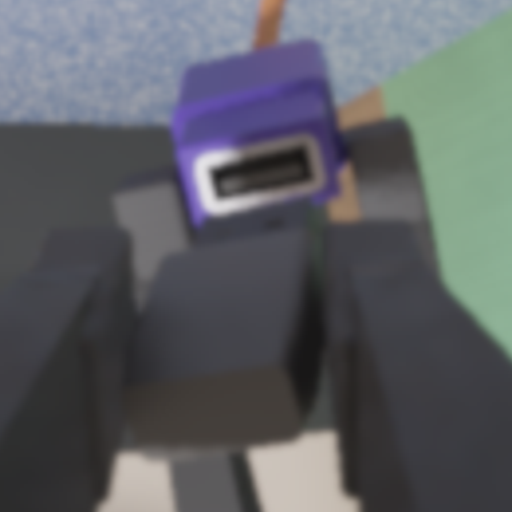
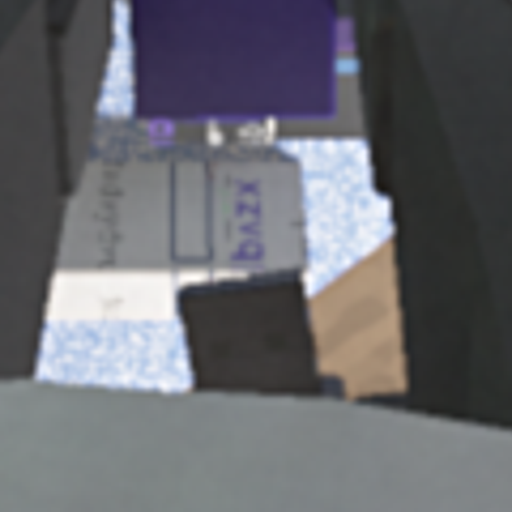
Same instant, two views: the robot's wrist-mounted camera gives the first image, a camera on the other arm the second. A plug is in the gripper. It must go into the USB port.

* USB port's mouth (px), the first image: (260, 173)
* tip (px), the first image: (261, 222)
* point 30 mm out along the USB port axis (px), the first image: (261, 264)
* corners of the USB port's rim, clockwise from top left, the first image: (204, 165), (307, 142), (316, 181), (214, 203)
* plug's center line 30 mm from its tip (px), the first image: (220, 378)
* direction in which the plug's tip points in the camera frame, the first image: [0.15, -0.47, 0.87]
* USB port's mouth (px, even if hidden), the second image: (235, 104)
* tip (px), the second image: (239, 281)
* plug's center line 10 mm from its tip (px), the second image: (257, 379)
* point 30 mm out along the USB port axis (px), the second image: (242, 397)
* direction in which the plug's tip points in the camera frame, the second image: [-0.17, -0.98, -0.09]
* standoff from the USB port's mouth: 17.5 mm
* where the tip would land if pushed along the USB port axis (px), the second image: (235, 104)
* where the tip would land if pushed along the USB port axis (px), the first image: (260, 173)

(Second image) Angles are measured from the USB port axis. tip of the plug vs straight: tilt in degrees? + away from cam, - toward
+6°

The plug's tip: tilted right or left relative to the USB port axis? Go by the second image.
left

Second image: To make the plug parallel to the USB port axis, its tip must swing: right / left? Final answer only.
right

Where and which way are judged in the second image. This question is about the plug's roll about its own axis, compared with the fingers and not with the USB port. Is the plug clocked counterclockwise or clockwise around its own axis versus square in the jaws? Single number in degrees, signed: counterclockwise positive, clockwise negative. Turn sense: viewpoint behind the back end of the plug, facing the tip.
13
